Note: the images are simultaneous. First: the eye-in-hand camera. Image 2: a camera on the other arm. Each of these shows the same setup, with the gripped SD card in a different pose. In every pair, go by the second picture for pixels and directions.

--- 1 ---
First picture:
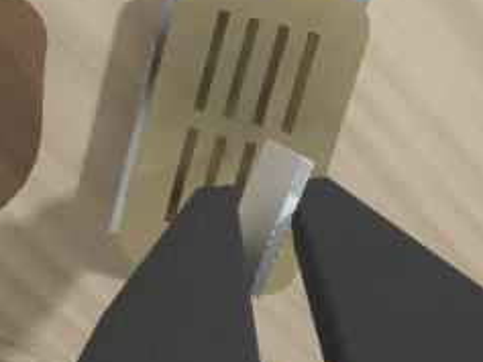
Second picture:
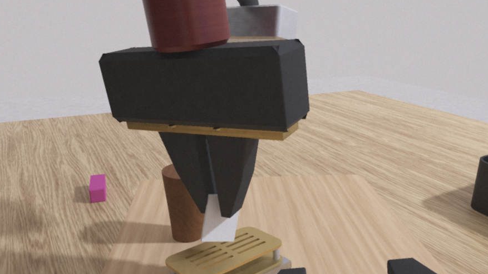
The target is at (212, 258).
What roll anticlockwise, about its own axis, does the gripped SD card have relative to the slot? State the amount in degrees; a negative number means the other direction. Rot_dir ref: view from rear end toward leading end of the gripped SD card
-10
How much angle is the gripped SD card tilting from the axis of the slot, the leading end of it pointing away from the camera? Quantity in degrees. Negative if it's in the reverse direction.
-8

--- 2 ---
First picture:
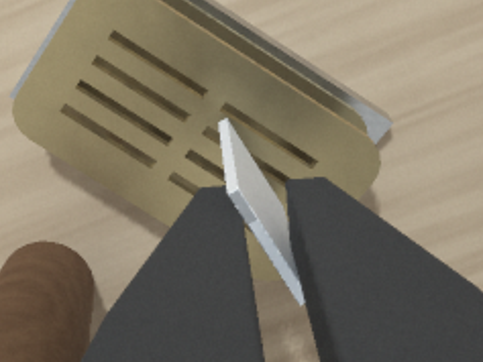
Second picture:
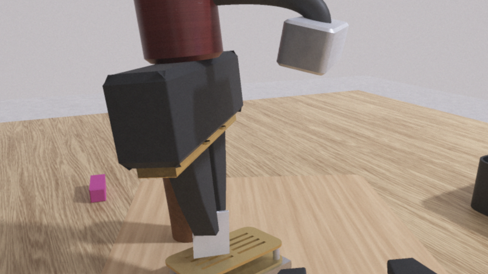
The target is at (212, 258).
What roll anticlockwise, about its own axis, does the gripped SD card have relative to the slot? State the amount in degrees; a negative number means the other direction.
-25
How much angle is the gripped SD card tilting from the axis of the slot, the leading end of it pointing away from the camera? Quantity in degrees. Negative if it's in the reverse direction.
5

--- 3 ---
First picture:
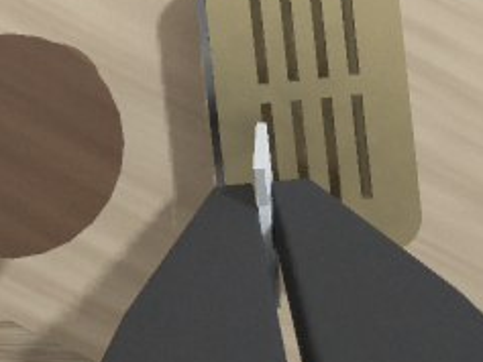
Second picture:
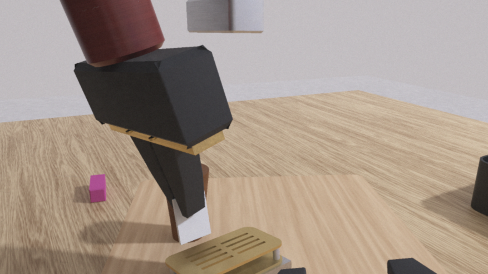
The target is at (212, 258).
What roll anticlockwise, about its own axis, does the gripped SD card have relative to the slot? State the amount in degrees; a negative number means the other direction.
0
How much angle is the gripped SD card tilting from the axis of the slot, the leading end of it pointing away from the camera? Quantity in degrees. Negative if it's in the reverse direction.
-5

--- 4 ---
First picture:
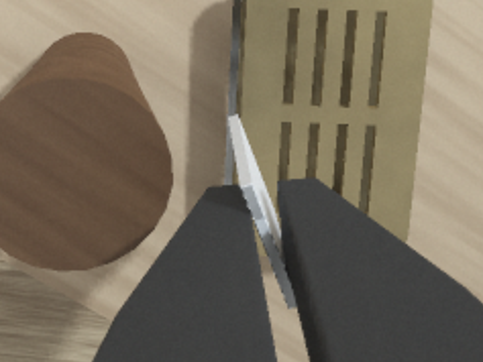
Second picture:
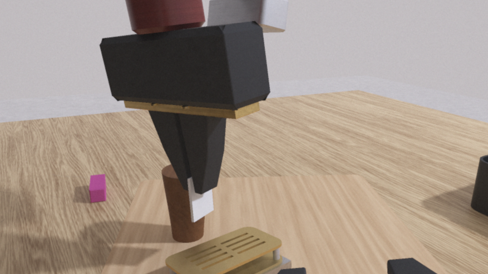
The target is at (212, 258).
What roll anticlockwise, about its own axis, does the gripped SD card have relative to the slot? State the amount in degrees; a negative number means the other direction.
23
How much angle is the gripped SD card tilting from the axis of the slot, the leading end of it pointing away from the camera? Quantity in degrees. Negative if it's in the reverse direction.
0

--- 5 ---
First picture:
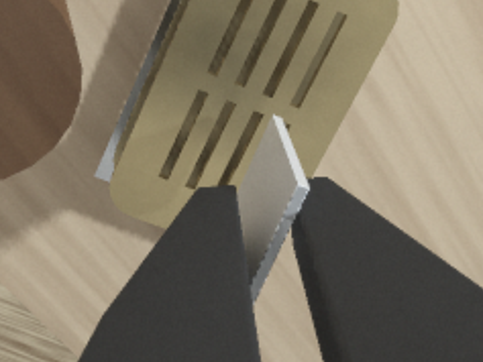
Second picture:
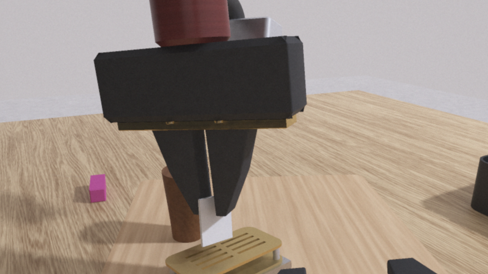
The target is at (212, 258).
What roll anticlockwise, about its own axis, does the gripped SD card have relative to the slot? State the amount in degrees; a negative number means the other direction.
1
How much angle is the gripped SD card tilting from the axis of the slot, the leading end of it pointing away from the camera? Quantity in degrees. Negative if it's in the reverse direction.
-6
